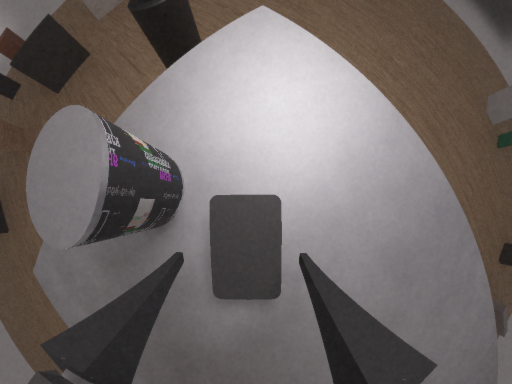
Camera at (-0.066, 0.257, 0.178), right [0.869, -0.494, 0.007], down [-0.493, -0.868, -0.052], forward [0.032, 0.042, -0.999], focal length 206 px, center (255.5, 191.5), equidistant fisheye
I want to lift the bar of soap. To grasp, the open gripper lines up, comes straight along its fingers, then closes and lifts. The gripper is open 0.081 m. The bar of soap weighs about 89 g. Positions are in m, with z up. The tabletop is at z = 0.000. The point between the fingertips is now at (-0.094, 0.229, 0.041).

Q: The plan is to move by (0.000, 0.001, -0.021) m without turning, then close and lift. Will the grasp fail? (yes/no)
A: no

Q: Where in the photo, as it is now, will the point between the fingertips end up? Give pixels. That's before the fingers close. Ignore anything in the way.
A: (240, 250)

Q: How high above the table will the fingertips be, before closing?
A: 0.019 m

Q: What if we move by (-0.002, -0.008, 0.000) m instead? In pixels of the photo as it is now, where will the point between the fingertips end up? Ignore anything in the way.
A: (243, 269)

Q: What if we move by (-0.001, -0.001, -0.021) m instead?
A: (241, 252)

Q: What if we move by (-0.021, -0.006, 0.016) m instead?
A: (215, 287)

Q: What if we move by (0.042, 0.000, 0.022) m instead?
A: (301, 233)

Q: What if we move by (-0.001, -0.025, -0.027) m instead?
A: (256, 275)

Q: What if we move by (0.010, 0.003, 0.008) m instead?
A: (250, 250)

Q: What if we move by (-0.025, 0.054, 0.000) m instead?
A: (171, 207)
